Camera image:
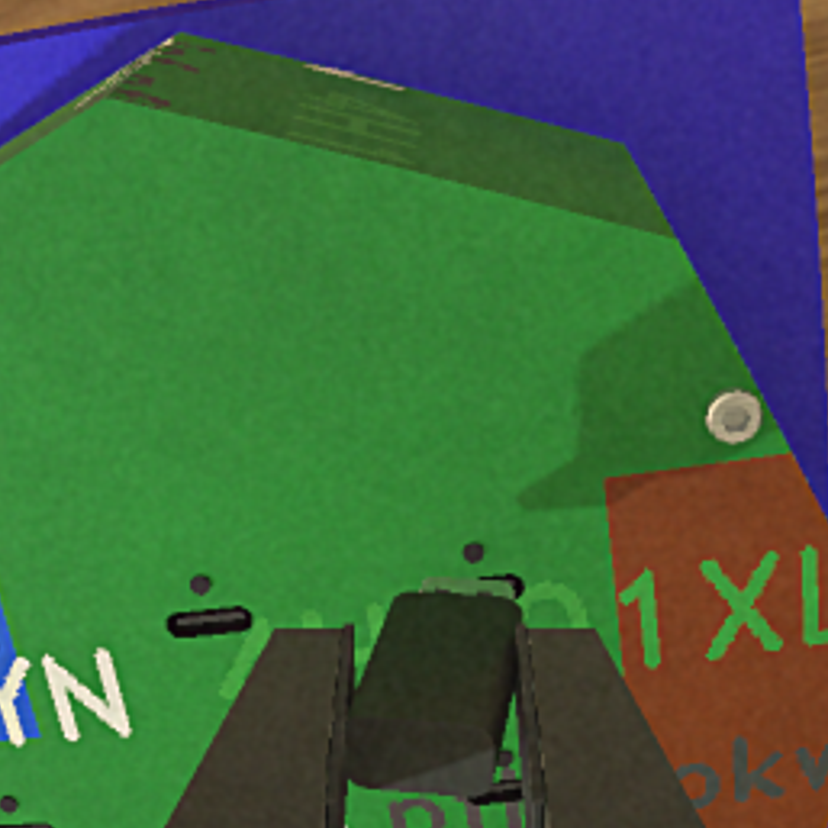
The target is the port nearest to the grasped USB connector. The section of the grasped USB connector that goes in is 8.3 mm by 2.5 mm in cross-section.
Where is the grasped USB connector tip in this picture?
[467, 590]

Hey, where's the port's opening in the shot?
[479, 591]

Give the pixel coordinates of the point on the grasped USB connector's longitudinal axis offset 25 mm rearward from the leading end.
[425, 729]

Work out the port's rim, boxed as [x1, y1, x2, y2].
[433, 574, 524, 608]

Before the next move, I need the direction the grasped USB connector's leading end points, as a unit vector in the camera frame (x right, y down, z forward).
[0.14, -0.29, 0.95]

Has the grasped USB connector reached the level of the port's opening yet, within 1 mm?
no

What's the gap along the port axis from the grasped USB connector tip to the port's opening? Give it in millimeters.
8 mm

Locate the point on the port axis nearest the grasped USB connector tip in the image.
[481, 635]

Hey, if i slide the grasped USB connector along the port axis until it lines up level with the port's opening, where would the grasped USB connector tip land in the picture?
[466, 547]

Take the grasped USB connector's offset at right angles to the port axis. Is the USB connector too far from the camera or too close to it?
Too close to the camera, by 5 mm.

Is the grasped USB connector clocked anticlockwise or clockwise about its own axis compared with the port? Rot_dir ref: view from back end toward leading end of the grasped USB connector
clockwise

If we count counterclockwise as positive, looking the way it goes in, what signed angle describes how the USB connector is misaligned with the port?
-8°

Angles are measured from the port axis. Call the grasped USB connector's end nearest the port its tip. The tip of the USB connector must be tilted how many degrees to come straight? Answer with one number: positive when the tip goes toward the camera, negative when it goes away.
+4°

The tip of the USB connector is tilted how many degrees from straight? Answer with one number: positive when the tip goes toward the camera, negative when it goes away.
-4°

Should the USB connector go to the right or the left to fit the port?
It should go to the right.

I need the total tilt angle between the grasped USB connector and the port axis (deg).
9°
